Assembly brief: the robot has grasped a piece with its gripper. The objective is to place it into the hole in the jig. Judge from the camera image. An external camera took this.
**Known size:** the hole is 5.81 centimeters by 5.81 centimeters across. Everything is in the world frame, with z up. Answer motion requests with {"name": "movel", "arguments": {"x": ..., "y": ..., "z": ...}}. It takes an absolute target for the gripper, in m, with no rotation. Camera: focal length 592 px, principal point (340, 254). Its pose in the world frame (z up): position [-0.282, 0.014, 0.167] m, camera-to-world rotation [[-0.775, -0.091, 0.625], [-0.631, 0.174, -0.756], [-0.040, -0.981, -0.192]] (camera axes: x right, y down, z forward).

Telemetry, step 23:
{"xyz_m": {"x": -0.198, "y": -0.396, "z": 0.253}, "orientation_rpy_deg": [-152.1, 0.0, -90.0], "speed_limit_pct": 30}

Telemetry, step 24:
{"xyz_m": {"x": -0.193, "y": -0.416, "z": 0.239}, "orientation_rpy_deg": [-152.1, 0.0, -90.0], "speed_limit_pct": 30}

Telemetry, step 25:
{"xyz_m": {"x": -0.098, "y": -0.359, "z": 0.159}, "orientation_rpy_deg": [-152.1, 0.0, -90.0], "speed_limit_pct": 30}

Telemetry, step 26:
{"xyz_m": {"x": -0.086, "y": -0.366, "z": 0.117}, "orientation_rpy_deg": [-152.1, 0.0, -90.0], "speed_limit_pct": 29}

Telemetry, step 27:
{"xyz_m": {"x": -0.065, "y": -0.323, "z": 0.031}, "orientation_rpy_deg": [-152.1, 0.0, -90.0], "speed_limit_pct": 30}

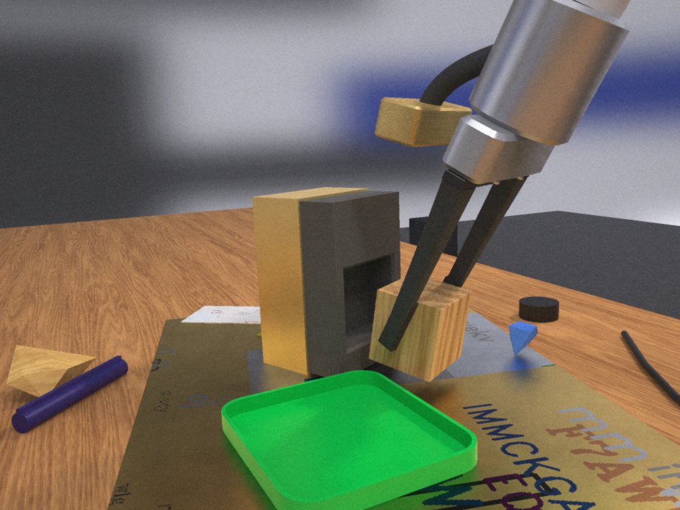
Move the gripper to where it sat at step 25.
{"name": "movel", "arguments": {"x": -0.098, "y": -0.359, "z": 0.159}}
